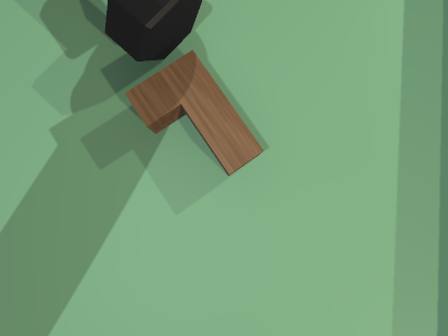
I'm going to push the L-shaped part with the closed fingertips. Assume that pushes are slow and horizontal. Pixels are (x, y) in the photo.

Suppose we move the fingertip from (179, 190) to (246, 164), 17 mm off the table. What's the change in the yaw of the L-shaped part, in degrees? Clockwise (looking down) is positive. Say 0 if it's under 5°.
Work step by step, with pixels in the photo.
In the photo, it goes mostly right.
The center of mass is at (198, 112).
The push's line passes below the center of mass.
Pushing right, below the center of mass, turns it counterclockwise.
Answer: -21
